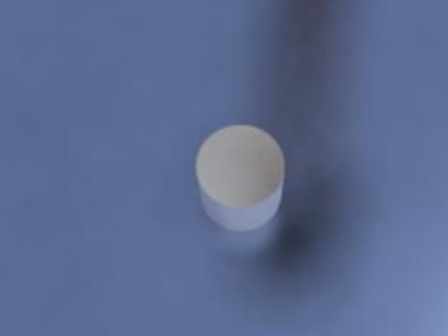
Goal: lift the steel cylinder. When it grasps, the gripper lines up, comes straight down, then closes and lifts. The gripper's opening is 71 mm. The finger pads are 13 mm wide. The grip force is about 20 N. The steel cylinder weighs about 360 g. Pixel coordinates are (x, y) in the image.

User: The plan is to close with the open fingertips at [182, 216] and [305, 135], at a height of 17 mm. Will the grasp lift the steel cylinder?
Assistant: Yes
